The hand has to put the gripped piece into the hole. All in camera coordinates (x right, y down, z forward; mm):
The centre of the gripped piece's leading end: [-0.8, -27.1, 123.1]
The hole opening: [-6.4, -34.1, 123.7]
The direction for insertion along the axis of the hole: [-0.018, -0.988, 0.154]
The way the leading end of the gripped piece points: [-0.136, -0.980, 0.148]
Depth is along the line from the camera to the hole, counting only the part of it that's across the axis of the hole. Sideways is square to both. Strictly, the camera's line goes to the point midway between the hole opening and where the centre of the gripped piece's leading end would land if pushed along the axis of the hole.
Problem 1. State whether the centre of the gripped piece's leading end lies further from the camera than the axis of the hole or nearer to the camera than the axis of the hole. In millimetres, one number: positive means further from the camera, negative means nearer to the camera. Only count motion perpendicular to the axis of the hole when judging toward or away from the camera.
0.4
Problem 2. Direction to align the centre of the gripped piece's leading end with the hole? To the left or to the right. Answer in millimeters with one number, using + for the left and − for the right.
5.5
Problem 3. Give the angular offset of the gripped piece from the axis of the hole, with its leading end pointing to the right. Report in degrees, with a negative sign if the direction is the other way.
-7
